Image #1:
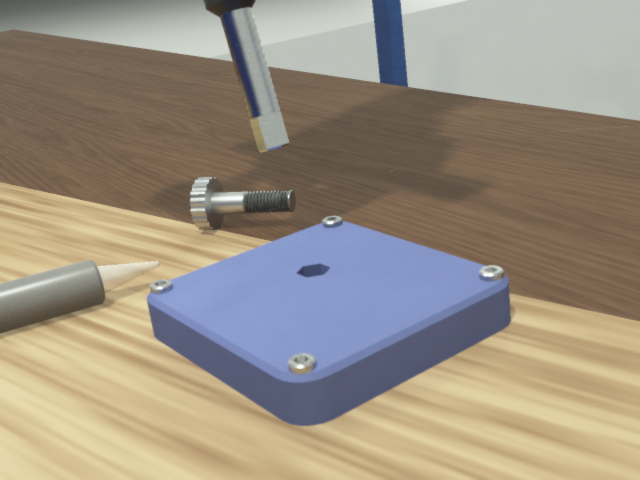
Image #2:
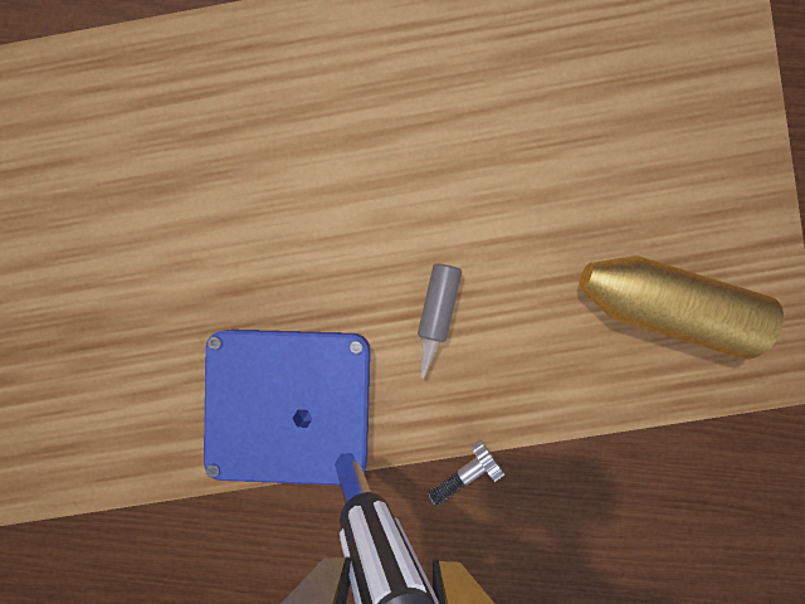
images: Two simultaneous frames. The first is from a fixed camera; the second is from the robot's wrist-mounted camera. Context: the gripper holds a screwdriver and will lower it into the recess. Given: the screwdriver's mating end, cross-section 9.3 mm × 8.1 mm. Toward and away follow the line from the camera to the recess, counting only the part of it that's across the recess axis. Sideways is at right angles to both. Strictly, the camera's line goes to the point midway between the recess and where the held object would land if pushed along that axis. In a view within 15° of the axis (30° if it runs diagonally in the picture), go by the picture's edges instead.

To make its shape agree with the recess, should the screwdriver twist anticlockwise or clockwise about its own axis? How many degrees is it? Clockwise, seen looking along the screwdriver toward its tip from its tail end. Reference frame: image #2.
0.0°
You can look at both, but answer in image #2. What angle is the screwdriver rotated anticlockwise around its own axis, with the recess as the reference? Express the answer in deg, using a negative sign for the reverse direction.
0.0
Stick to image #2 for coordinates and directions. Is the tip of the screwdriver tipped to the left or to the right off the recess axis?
Left
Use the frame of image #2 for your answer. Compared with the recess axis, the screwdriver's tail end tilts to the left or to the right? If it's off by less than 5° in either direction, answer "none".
Right
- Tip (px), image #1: (274, 148)
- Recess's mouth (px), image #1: (313, 270)
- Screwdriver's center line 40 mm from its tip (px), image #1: (235, 12)
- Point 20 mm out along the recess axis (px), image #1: (304, 201)
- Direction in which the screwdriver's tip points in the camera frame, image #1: [0.27, 0.96, 0.12]
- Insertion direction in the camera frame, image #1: [0.12, 0.93, 0.35]
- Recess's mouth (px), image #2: (302, 418)
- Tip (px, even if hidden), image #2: (346, 462)
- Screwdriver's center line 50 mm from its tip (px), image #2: (369, 529)
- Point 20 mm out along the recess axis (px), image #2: (291, 431)
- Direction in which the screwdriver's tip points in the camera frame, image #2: [-0.25, -0.05, 0.97]
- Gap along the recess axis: 28.8 mm
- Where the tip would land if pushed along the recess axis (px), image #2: (354, 439)
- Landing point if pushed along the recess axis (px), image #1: (287, 241)
